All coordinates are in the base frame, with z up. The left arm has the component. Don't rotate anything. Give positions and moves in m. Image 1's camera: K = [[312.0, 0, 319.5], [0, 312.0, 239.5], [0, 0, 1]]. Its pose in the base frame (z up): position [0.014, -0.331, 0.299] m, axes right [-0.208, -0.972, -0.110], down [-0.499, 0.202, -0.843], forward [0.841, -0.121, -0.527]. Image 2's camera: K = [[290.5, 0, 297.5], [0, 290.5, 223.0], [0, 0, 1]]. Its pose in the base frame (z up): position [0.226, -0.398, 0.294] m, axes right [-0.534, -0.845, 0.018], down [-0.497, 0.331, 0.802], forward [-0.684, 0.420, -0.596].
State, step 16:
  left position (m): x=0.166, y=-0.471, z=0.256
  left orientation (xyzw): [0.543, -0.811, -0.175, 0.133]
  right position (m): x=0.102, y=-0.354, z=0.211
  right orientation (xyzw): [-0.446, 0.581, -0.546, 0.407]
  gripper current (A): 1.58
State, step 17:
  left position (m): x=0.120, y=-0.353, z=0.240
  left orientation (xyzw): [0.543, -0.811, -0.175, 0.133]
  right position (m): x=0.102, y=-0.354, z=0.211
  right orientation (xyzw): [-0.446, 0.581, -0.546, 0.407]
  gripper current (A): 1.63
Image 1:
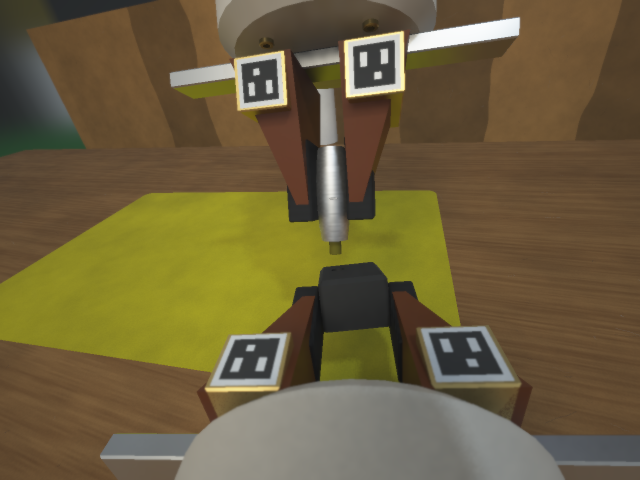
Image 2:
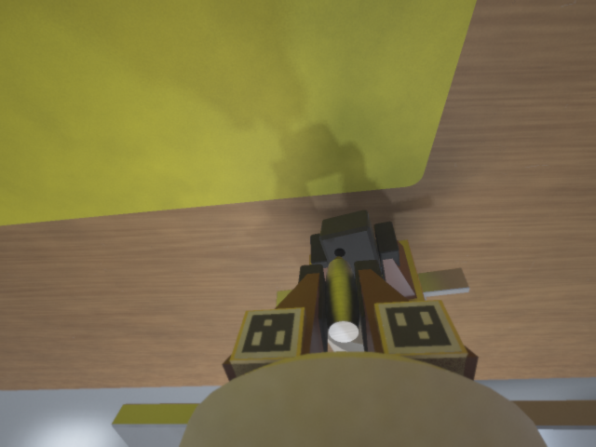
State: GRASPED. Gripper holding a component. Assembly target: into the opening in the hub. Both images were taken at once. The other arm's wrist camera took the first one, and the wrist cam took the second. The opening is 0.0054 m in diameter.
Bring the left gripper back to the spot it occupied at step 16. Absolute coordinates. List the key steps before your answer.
Now at x=0.120, y=-0.353, z=0.240
Move by x=0.046, y=-0.118, z=0.016
x: 0.120 + 0.046 = 0.166
y: -0.353 - 0.118 = -0.471
z: 0.240 + 0.016 = 0.256
So: x=0.166, y=-0.471, z=0.256
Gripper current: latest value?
1.63 A
